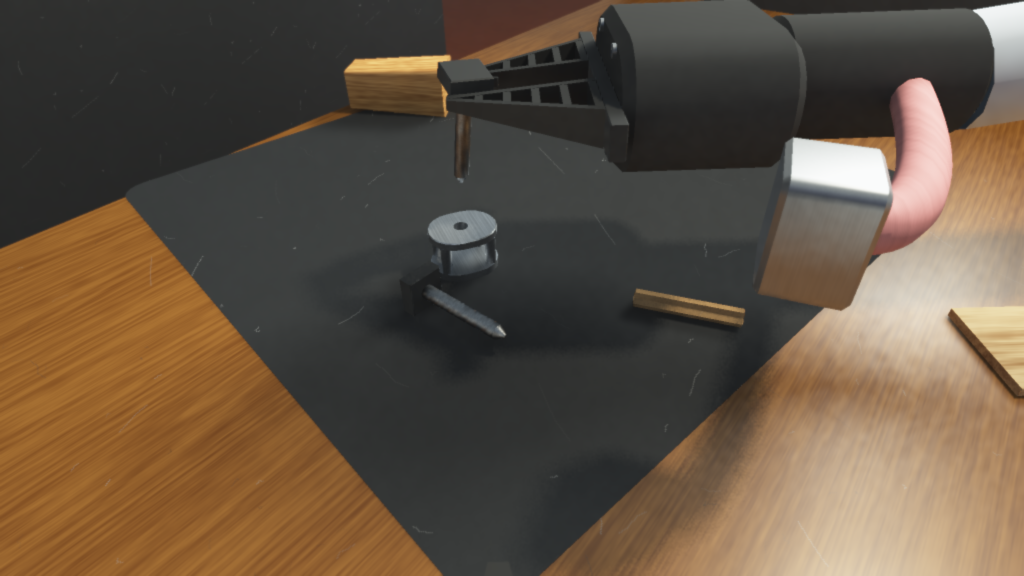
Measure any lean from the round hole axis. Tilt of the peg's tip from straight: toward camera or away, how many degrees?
Away, 6.5°
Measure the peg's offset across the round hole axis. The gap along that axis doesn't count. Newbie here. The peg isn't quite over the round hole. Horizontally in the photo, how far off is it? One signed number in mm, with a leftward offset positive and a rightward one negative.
-2 mm
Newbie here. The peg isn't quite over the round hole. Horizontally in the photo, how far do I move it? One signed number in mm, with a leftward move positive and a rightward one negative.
+2 mm
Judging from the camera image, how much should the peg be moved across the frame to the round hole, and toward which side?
2 mm toward the left
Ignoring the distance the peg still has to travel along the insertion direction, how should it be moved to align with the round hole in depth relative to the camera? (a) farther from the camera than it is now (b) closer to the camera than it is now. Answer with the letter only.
b
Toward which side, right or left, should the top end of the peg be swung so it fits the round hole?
left
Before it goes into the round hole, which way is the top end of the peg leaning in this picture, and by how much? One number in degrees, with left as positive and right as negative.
-5.7°
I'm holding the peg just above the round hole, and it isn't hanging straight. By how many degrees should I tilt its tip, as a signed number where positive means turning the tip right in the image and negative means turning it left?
5.7°
